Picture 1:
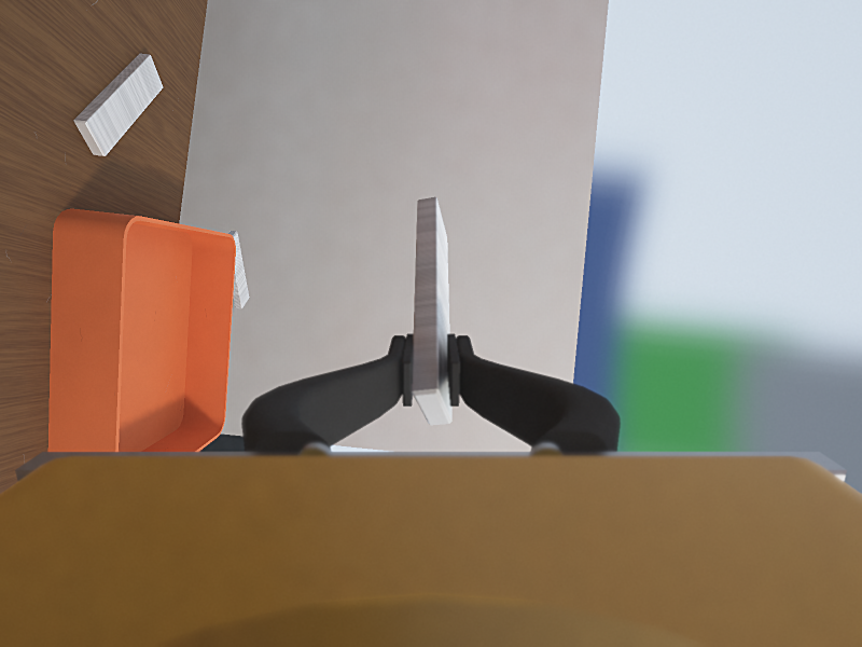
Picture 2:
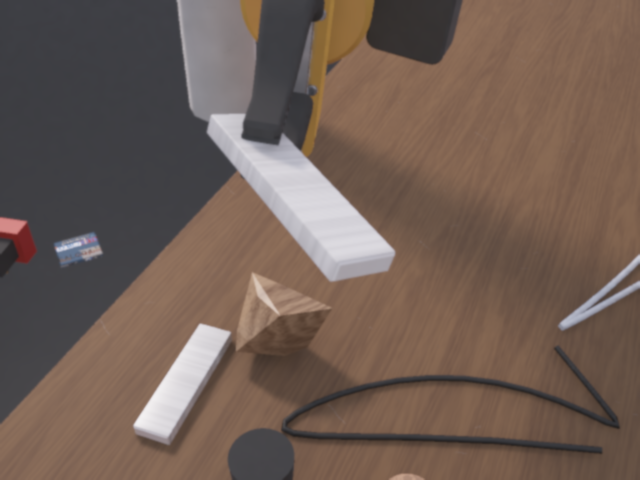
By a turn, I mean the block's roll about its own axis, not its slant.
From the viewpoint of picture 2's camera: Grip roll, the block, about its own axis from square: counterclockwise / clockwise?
clockwise
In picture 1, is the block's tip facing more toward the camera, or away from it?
away
